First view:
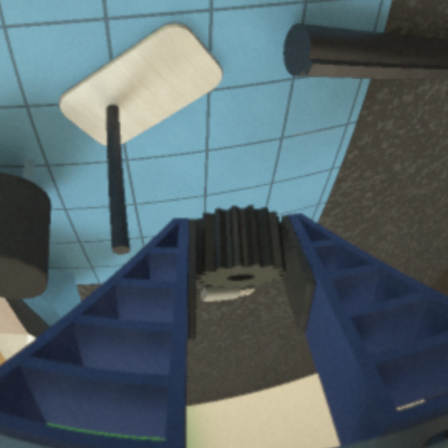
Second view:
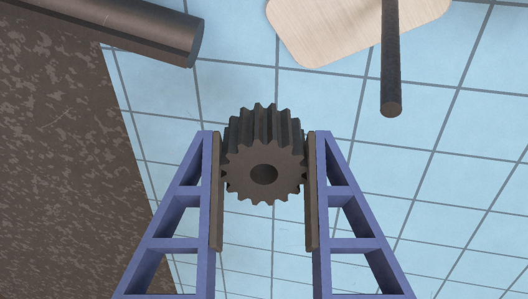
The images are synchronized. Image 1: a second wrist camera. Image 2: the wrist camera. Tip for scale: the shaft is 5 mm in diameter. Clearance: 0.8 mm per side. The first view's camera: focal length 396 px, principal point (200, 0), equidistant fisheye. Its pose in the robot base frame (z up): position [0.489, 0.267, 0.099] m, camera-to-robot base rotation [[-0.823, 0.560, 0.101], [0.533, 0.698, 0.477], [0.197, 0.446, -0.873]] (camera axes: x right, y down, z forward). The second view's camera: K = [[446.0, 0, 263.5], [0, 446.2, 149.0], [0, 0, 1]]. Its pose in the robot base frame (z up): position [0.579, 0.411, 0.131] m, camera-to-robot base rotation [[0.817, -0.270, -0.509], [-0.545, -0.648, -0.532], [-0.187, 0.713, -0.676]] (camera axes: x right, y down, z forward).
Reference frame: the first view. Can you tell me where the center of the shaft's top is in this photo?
(121, 250)
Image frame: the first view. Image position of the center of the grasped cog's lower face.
(237, 222)
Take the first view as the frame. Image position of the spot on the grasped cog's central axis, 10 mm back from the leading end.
(239, 258)
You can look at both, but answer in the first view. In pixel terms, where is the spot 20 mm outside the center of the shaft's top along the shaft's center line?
(128, 318)
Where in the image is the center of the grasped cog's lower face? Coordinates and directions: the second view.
(264, 136)
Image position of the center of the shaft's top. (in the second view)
(390, 110)
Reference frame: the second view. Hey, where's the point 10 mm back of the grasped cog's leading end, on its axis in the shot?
(264, 160)
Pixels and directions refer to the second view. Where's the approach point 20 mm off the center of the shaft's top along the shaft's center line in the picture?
(391, 173)
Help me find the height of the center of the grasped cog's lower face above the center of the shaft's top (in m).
0.0026 m
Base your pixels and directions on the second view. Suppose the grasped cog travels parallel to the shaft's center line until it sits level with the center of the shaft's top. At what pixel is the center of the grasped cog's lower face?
(265, 129)
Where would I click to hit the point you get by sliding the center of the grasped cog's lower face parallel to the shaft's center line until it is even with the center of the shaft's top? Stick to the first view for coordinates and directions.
(234, 213)
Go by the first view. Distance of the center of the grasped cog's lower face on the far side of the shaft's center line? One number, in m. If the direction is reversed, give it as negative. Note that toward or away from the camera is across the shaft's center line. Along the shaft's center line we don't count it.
-0.0100
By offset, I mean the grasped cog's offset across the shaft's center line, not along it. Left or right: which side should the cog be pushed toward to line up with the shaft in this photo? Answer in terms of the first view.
left
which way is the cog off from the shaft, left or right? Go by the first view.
right
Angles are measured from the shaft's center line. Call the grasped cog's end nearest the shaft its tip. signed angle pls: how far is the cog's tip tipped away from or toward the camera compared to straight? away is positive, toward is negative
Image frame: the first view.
-8°
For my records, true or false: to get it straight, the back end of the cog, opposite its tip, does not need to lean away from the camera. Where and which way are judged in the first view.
True
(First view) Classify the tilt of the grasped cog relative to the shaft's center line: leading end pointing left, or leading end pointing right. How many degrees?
right, 11°
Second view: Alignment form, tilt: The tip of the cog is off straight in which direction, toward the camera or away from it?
The tip is off straight by 8° away from the camera.
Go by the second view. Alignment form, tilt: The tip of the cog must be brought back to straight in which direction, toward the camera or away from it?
The tip must be brought back 8° toward the camera.
